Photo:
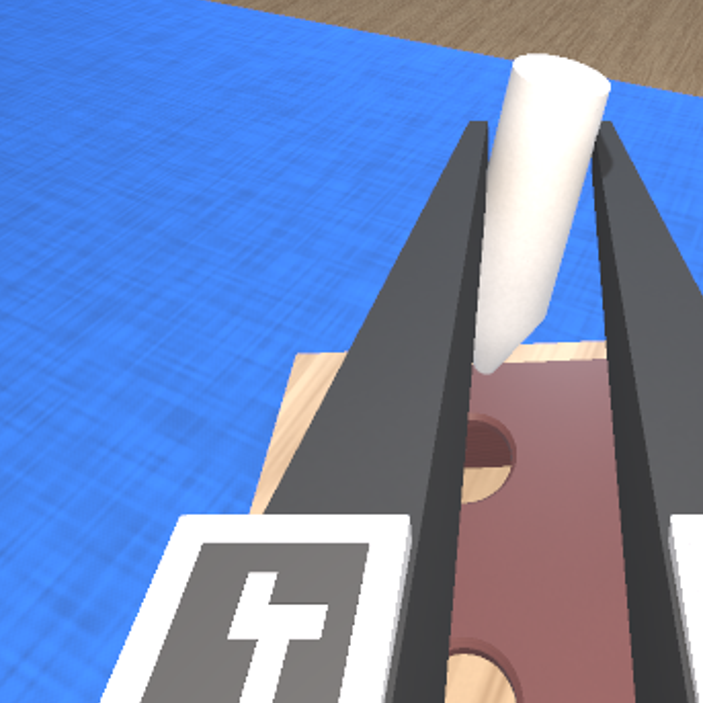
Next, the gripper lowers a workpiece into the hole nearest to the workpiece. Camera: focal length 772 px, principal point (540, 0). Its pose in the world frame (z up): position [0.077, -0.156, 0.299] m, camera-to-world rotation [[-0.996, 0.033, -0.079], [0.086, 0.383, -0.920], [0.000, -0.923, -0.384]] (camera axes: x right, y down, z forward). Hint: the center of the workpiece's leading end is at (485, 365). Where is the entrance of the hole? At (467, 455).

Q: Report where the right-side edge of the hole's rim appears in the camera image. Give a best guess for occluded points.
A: (511, 451)
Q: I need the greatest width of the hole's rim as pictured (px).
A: 90 px
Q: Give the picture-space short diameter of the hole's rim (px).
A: 80 px
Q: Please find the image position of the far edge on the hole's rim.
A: (466, 417)
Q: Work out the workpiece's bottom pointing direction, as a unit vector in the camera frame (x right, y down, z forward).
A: [-0.23, 0.93, 0.27]
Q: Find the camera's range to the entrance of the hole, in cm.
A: 17.7 cm
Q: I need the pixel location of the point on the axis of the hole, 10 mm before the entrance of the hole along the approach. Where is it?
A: (465, 419)
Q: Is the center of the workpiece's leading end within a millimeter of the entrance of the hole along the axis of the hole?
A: No
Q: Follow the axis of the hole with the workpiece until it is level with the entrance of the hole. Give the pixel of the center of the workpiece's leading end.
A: (488, 446)
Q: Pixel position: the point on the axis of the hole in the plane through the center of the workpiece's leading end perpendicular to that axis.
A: (463, 374)
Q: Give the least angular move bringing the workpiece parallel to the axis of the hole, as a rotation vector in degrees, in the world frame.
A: [-5, 14, 0]
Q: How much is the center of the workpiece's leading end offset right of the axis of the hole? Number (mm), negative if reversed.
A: 4.1
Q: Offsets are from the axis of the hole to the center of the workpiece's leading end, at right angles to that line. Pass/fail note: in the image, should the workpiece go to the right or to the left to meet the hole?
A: To the left
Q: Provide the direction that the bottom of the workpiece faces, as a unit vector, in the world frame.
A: [0.24, 0.09, -0.97]
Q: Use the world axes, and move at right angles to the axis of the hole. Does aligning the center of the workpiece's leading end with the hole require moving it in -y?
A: No
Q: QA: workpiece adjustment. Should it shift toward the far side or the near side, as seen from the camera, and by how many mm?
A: Near side, 1.5 mm
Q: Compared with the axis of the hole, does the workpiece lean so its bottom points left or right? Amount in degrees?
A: Left, 14 deg
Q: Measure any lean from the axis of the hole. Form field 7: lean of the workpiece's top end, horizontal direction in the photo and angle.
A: Right, 14°
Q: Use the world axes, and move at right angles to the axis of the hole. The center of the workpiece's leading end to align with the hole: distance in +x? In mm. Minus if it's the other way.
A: 4.0
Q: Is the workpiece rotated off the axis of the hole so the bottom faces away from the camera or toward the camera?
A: Toward
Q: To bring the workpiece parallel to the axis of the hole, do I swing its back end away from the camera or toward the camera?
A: Toward
